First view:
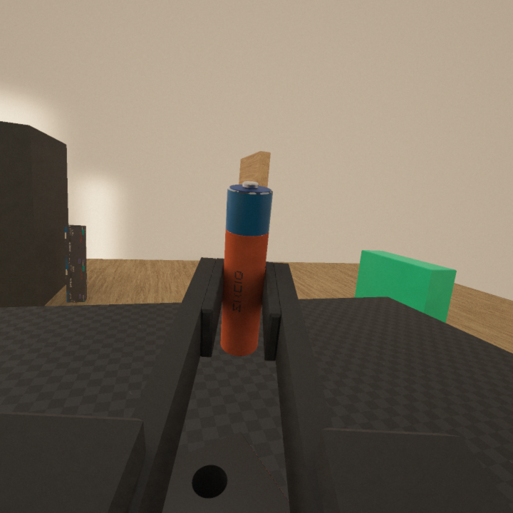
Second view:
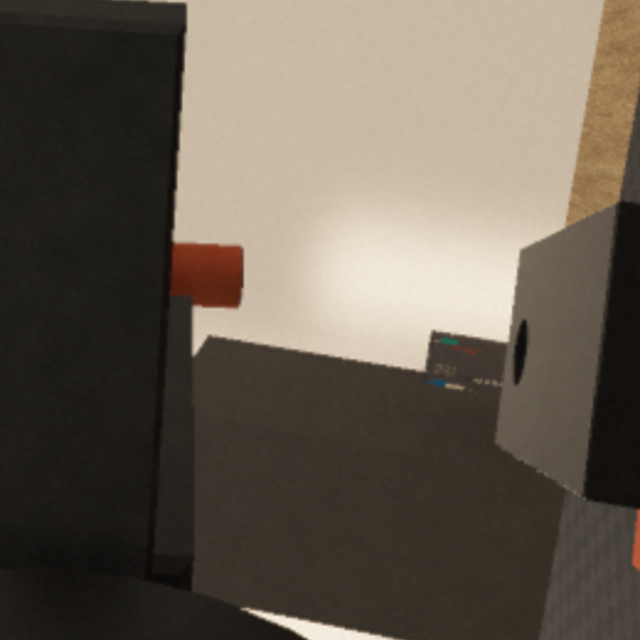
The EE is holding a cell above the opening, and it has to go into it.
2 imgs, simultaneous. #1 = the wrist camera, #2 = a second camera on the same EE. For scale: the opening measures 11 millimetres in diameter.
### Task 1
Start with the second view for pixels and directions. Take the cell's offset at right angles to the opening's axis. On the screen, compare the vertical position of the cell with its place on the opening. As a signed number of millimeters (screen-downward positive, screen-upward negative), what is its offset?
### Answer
-4.8 mm

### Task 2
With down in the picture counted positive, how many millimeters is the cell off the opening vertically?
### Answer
-4.8 mm

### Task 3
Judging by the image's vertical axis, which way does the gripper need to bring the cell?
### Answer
Down

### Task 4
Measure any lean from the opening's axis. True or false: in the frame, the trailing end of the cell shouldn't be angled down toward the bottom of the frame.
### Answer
True

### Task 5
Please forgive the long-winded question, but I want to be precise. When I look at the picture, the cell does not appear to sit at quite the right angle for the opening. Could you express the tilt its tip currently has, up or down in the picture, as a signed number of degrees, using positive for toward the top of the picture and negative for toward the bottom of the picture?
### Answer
+6°

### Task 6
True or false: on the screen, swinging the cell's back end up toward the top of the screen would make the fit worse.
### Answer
False

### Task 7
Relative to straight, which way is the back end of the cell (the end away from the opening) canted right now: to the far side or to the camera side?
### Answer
Camera side

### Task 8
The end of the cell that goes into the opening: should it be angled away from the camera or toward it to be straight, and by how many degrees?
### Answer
Toward the camera, 10°

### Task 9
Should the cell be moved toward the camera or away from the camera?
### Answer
away from the camera
